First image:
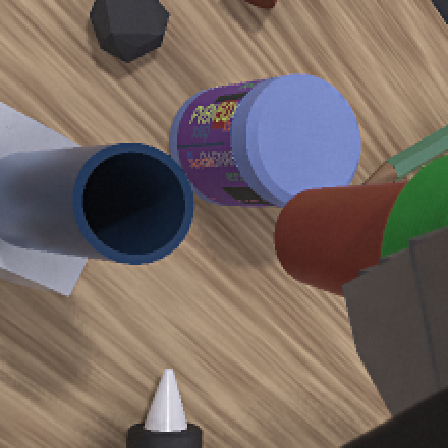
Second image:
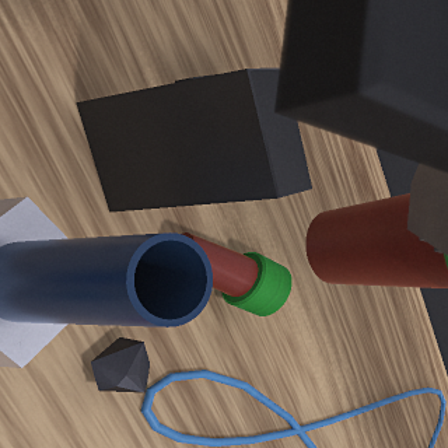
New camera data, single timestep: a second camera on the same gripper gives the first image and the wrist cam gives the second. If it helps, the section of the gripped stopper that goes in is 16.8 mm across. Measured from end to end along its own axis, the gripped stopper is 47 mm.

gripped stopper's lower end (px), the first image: [317, 237]
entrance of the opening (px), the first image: [135, 203]
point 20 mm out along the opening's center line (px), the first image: [187, 205]
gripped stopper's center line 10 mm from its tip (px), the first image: [359, 242]
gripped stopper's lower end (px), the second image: [332, 247]
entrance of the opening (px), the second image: [172, 279]
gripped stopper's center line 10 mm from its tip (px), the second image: [377, 243]
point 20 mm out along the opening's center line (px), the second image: [239, 278]
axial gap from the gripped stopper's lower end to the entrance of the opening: 48.0 mm
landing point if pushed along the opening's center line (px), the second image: [154, 254]
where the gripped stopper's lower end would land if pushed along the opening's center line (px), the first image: [169, 226]

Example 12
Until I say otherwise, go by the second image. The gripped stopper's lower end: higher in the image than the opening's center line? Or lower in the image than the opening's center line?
higher

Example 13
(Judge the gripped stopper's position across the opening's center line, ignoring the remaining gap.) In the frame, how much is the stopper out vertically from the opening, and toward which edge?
5.6 mm, toward the top edge

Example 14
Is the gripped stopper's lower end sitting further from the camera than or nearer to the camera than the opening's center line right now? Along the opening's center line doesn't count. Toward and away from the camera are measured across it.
nearer

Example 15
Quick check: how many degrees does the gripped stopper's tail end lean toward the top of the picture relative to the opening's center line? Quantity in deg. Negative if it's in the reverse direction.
2

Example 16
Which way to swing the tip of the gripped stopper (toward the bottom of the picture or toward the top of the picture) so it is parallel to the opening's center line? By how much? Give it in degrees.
up, 2°
